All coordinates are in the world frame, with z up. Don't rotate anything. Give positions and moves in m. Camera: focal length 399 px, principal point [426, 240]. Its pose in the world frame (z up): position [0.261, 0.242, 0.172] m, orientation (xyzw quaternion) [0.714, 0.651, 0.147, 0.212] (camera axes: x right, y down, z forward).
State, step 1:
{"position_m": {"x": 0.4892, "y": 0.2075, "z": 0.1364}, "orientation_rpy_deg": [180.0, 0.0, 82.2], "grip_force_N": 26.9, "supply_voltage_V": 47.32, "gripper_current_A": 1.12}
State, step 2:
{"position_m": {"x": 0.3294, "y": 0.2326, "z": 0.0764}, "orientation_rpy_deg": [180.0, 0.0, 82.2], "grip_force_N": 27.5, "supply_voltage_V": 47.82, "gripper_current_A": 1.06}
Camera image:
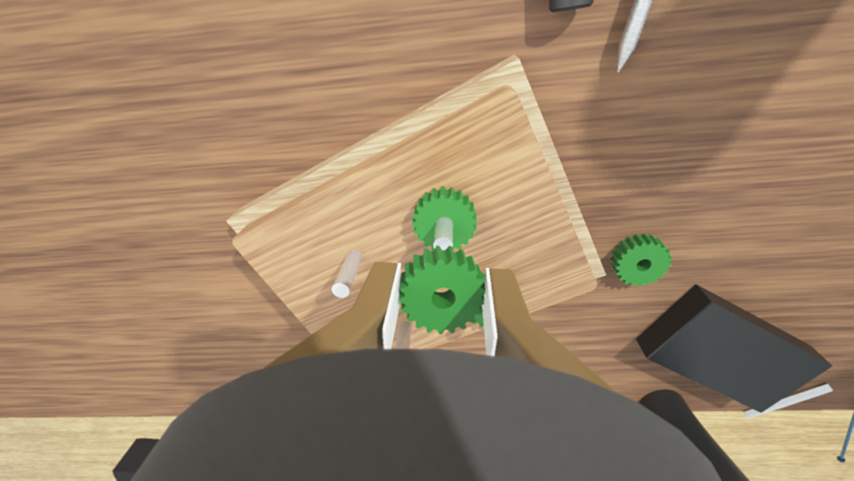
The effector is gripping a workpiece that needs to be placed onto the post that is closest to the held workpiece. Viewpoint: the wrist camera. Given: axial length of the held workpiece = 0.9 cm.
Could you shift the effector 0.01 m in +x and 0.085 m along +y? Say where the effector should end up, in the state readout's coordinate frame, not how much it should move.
{"x": 0.3394, "y": 0.3176, "z": 0.0764}
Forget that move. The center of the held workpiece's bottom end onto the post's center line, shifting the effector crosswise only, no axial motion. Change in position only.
{"x": 0.0000, "y": 0.0000, "z": 0.0000}
